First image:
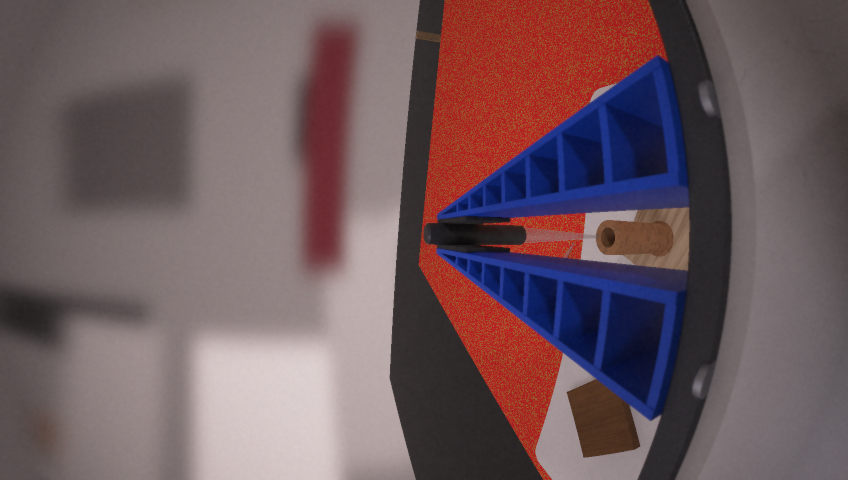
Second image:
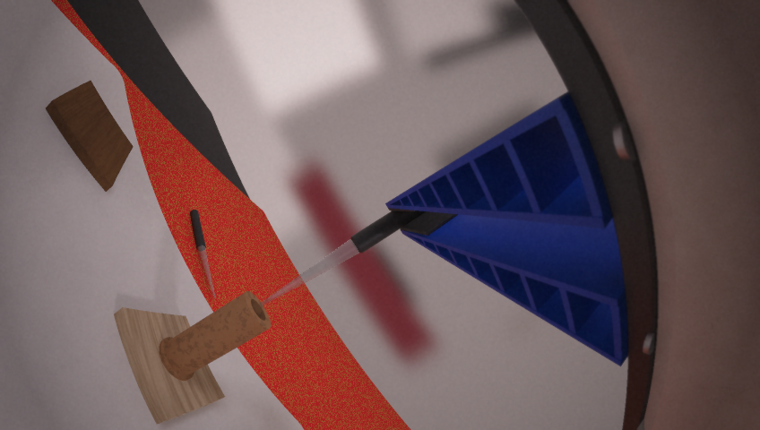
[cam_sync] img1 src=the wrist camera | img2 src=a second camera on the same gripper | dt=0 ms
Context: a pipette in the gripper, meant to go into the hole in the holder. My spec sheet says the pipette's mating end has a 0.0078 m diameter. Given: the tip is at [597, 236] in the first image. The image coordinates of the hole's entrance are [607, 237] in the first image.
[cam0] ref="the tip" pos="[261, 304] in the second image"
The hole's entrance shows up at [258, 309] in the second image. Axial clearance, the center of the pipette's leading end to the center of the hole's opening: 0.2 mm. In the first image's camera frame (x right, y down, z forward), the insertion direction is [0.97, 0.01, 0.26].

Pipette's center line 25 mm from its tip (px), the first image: [566, 236]
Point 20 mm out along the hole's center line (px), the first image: [583, 237]
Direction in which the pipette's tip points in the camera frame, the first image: [0.97, 0.01, 0.26]
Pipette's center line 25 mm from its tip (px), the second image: [303, 278]
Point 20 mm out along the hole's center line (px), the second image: [293, 287]
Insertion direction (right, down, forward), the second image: [-0.83, 0.52, -0.21]
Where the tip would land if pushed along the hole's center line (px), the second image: [261, 304]
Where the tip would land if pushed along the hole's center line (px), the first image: [597, 236]
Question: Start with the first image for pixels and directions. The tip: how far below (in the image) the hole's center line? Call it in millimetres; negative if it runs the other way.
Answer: -0.3
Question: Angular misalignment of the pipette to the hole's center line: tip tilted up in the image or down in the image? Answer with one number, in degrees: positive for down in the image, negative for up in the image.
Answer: 0.0
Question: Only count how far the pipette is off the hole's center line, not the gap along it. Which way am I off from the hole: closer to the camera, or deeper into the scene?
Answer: Deeper into the scene.
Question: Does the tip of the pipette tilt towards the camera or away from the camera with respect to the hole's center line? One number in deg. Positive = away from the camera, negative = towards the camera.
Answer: 0.0
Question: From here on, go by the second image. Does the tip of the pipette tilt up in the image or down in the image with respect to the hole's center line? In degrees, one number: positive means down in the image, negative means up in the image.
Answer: 0.0
